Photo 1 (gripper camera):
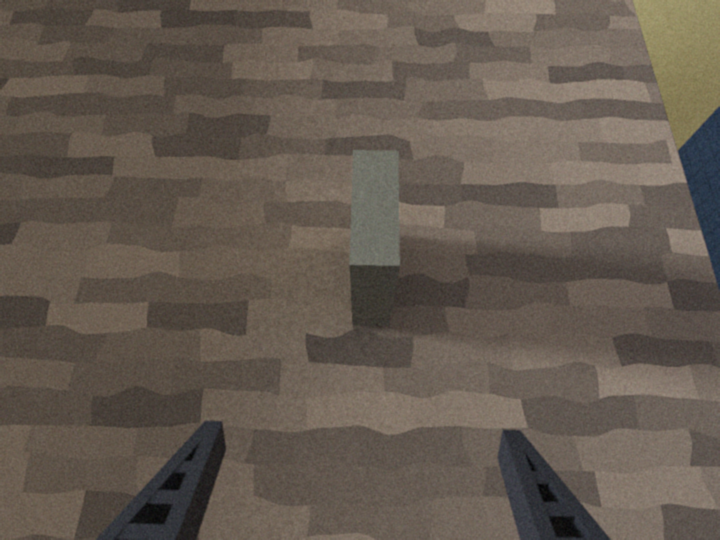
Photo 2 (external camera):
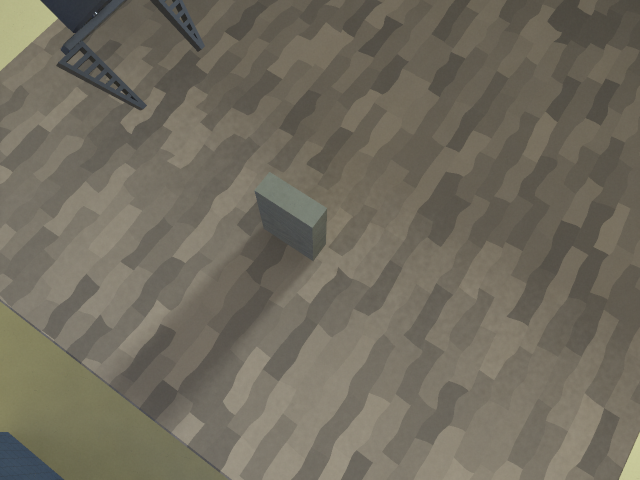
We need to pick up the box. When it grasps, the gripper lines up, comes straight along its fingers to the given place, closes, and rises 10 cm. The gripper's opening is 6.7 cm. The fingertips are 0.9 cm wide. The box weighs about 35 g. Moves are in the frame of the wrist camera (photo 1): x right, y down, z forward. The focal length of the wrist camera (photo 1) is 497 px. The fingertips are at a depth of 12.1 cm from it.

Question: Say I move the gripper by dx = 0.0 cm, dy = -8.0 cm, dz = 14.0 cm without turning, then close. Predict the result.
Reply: It's held firmly, and lifts cleanly.

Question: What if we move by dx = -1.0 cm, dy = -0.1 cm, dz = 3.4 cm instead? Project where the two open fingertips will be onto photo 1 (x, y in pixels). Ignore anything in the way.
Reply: [220, 397] and [435, 404]

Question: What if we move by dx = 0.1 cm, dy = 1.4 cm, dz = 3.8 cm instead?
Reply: [258, 438] and [467, 445]

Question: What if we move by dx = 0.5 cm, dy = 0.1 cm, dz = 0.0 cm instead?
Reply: [243, 437] and [519, 445]

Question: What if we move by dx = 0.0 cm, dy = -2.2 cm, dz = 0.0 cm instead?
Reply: [224, 345] and [499, 353]

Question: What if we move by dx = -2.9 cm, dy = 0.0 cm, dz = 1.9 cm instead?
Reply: [139, 413] and [377, 420]

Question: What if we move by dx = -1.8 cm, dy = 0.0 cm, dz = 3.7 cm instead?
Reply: [201, 396] and [411, 402]

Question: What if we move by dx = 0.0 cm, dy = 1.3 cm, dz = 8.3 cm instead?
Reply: [279, 399] and [442, 404]
